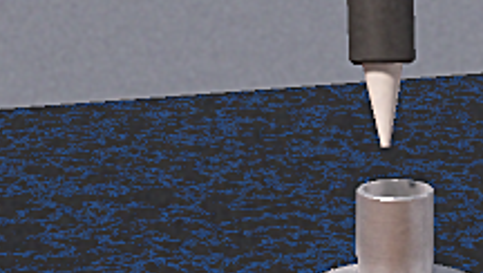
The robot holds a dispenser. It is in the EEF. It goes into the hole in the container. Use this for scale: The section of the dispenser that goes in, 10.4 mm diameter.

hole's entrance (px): (395, 188)
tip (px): (385, 146)
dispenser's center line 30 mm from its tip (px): (381, 27)
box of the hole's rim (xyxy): [363, 180, 427, 197]
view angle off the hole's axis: 75 deg
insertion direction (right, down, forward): [-0.02, 0.94, 0.34]
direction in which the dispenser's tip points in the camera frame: [0.03, 0.99, 0.14]
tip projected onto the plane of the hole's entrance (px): (385, 190)

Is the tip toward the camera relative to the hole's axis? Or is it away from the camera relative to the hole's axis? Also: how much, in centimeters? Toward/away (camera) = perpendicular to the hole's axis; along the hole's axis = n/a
Can't tell exactly from this view: probably between 0.50 cm toward and 0.50 cm away. A closer look or another angle would help.

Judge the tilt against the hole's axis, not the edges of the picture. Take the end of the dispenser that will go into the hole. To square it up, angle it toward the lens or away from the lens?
Away from the lens

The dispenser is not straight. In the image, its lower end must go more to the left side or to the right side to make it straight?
left

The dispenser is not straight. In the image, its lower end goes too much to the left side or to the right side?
right

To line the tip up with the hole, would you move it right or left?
right

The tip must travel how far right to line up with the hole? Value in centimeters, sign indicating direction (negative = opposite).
0.25
